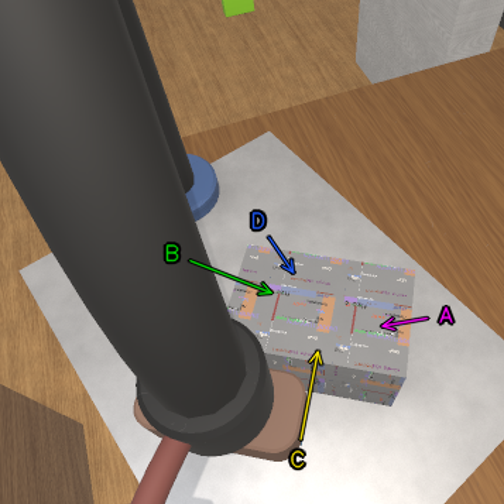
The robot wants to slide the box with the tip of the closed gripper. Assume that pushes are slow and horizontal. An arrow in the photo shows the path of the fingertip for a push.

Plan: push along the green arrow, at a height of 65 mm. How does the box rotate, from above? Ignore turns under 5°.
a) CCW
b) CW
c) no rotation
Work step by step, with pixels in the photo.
The push goes from (189, 260) to (271, 292).
In the photo, it goes mostly right.
The center of mass is at (320, 326). Projected to the push's height, it's at (320, 312).
The push's line passes through the center of mass.
Pushing right, through the center of mass, slides it with almost no turn.
Answer: c
